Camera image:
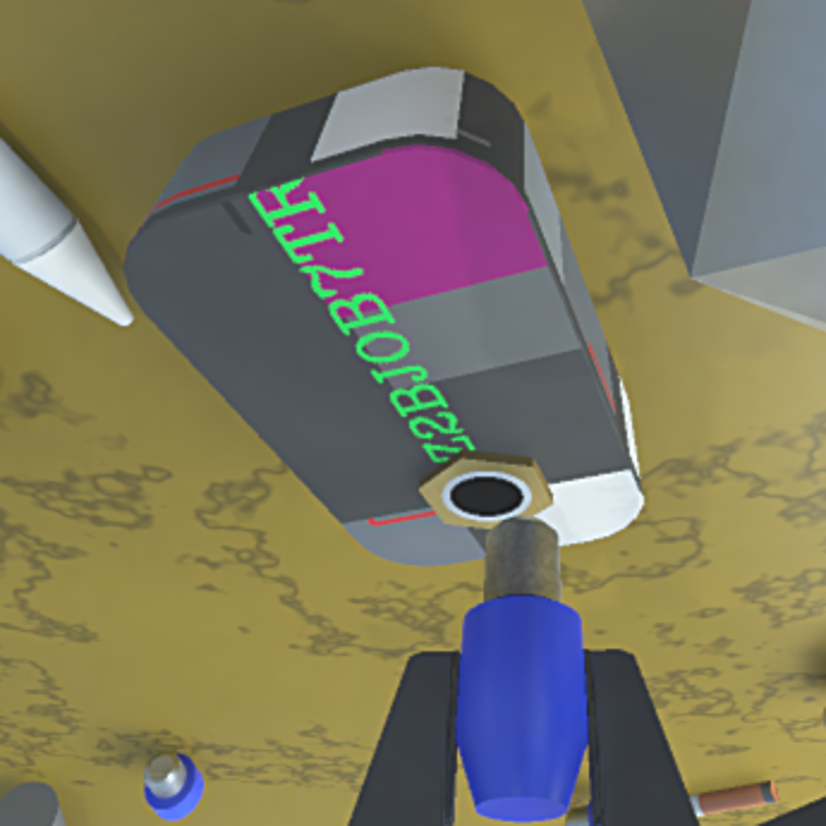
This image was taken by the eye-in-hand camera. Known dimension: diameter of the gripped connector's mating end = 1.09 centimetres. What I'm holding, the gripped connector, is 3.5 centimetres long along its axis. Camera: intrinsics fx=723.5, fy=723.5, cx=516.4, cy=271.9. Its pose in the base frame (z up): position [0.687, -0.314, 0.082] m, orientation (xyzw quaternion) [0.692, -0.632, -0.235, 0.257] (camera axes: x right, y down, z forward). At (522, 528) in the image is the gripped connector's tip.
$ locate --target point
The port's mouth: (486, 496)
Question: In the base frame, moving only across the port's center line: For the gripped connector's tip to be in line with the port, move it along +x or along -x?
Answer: +x
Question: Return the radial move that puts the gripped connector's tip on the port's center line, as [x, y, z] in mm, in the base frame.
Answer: [1.1, 5.7, 0.0]
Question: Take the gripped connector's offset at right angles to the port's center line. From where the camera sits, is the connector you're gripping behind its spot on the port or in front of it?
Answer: Behind
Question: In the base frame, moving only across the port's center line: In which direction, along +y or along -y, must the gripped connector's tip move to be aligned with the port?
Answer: +y
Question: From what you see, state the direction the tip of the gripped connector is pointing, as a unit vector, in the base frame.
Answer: [0.00, -0.01, -1.00]
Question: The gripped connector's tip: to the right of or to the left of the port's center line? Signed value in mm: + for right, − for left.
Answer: 6
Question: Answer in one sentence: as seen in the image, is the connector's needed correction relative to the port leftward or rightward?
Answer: Its needed correction is leftward.
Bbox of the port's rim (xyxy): [449, 475, 523, 516]
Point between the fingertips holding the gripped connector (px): (521, 656)
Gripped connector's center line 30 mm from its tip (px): (521, 760)
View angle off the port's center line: 58°
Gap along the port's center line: 4 mm
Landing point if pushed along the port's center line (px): (522, 502)
